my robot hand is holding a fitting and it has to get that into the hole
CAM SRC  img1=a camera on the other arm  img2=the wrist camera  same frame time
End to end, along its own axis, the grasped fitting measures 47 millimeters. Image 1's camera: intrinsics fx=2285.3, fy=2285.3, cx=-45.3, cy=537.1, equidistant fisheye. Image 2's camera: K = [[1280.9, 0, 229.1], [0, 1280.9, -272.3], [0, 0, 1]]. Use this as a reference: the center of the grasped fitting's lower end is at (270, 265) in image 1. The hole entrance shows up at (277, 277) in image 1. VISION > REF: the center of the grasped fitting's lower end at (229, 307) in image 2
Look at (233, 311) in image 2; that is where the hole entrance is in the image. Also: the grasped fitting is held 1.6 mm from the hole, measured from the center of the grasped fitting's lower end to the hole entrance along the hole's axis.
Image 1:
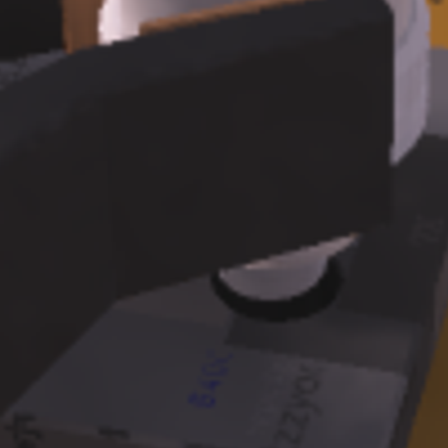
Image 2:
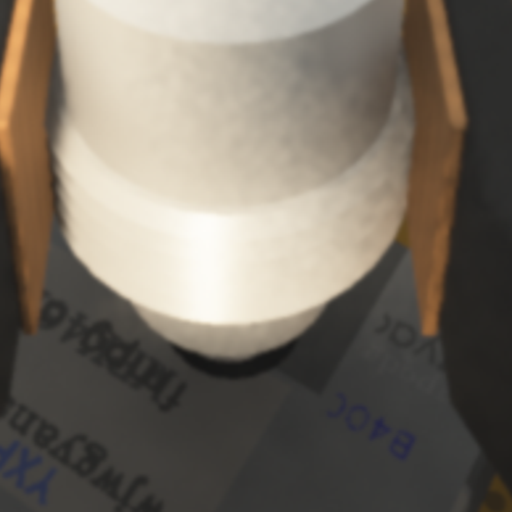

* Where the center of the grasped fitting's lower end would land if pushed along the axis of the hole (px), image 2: (229, 317)
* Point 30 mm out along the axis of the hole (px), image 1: (272, 30)
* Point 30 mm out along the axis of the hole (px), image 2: (233, 85)
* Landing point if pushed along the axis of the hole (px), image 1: (270, 276)
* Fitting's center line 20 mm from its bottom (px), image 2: (229, 161)

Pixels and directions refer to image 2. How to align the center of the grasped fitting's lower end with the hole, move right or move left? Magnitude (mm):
0.3 mm right

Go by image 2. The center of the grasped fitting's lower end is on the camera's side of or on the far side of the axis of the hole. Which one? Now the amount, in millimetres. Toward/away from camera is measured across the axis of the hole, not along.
0.6 mm to the camera's side

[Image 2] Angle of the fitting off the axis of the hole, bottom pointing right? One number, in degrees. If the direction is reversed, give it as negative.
0.0

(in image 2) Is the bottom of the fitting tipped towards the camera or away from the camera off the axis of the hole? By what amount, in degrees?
0.0°

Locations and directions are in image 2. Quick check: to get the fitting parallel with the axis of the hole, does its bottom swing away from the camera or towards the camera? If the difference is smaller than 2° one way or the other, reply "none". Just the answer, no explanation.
none

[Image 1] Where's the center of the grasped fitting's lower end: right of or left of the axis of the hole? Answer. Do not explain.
Left
